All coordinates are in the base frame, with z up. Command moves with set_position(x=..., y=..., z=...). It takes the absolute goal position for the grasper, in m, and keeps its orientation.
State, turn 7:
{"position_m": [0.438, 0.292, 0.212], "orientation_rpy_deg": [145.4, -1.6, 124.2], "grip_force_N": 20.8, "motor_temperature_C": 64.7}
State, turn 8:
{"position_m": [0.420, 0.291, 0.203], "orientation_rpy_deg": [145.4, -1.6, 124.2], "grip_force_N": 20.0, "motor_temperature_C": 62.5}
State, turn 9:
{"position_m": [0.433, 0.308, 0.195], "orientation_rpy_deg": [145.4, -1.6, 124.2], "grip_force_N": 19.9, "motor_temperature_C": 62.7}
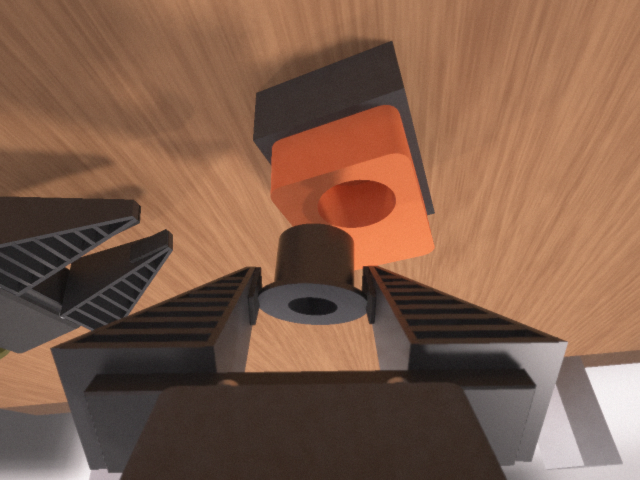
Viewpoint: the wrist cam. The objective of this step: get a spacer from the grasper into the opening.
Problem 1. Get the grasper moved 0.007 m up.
set_position(x=0.433, y=0.308, z=0.202)
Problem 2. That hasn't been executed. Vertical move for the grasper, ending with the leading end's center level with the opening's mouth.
set_position(x=0.433, y=0.308, z=0.184)
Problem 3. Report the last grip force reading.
19.9 N
